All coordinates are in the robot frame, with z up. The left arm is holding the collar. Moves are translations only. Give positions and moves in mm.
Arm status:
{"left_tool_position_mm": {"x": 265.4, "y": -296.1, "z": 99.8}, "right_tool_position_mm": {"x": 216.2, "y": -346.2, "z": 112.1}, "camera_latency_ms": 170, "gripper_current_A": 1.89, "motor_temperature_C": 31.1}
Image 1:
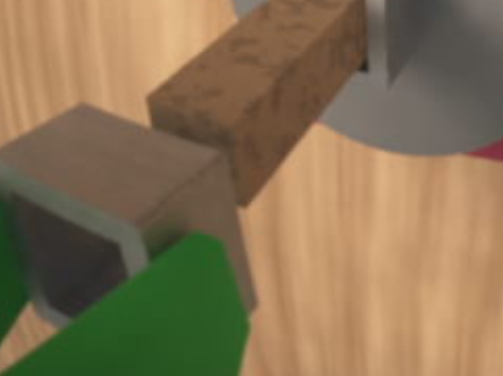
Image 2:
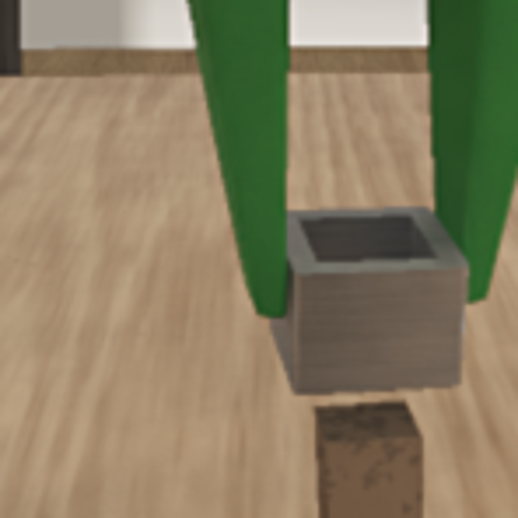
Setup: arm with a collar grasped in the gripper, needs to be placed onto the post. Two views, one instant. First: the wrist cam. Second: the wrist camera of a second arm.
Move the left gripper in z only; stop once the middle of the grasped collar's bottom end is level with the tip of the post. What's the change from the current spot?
{"x": 0.0, "y": 0.0, "z": -8.4}
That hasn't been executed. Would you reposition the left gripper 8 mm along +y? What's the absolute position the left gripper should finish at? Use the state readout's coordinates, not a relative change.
{"x": 265.4, "y": -288.1, "z": 99.8}
